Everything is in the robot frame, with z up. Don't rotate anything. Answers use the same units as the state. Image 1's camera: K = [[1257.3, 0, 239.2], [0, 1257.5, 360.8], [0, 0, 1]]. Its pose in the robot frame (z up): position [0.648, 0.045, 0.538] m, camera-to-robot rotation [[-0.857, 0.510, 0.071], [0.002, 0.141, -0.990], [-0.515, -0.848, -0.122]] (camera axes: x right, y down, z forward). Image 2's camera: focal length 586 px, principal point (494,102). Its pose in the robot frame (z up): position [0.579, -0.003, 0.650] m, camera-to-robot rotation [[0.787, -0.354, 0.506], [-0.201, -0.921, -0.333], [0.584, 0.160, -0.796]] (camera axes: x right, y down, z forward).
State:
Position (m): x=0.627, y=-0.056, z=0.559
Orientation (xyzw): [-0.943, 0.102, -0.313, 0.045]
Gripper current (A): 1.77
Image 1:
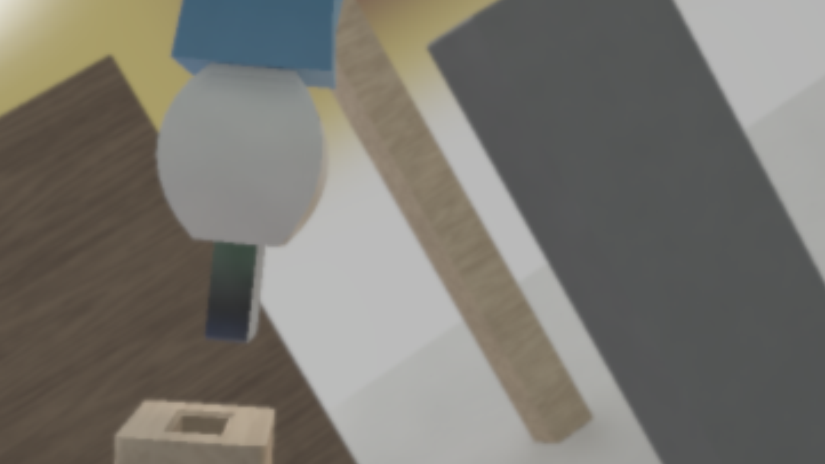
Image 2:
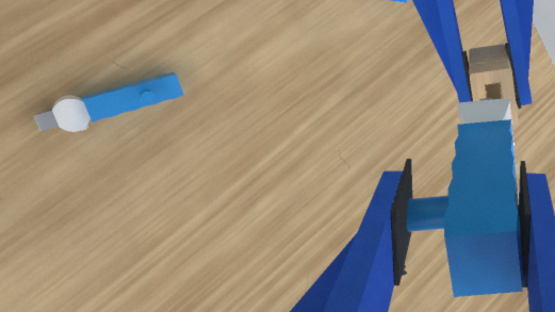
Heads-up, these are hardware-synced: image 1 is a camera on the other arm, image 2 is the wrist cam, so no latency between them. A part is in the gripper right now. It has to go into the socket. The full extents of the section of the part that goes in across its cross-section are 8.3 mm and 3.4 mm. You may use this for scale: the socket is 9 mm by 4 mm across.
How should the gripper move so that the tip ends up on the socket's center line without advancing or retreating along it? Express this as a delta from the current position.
x=0.002, y=0.001, z=0.001
